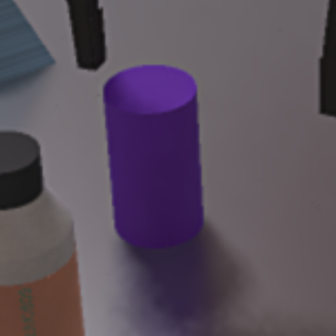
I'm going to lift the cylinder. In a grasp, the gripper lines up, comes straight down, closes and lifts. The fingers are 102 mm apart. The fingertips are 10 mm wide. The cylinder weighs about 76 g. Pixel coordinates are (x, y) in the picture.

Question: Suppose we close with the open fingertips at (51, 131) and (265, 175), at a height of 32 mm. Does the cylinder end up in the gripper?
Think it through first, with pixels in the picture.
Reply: Way in: clear.
The fingers overlap it by 37 mm from their tips.
Width at the pads: 38 mm
Once gripped, the pads press on it about 5° from head-on.
Weight: about 76 g
Center of mass: (154, 156), 6 mm horizontally from the middle of where it's gripped
The pads can hold that.
Answer: Yes.
